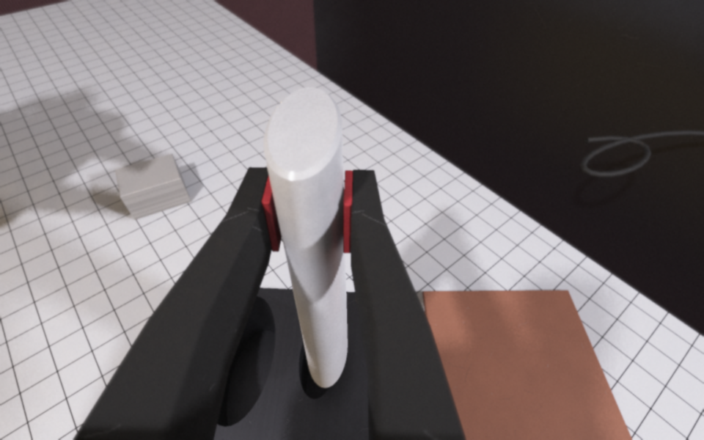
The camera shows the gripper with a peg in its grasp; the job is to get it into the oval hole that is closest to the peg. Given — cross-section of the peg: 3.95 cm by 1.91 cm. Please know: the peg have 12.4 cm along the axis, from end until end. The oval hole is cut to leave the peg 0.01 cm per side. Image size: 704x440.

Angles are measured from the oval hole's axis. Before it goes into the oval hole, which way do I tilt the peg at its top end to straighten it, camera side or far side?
Camera side
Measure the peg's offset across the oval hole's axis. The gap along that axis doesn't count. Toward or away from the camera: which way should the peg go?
Away from the camera
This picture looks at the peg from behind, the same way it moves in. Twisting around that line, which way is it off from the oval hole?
Counterclockwise.
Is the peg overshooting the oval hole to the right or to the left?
right
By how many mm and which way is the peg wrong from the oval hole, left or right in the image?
5.3 mm right
